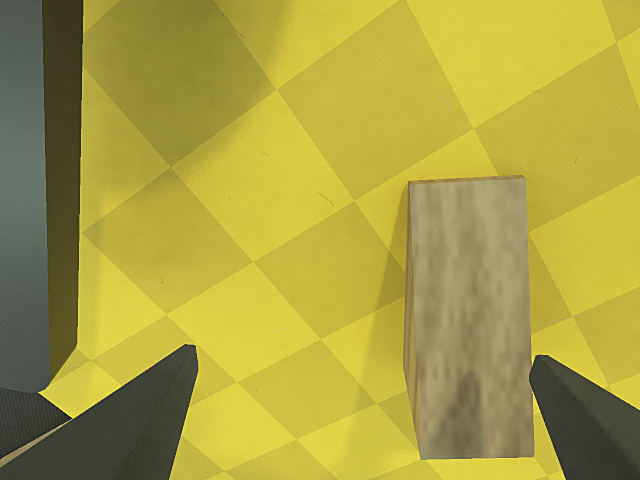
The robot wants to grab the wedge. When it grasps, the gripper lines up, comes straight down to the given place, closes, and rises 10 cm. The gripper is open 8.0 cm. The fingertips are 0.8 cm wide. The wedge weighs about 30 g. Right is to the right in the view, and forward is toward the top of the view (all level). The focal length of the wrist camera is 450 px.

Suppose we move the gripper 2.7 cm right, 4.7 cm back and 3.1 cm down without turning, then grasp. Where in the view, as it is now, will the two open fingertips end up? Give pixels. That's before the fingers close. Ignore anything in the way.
(314, 395) and (544, 402)

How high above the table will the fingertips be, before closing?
1.2 cm

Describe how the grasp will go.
It's held firmly, and lifts cleanly.

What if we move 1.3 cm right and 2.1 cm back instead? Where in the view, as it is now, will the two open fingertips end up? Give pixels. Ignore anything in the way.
(256, 418) and (565, 427)

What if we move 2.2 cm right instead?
(290, 357) and (627, 367)
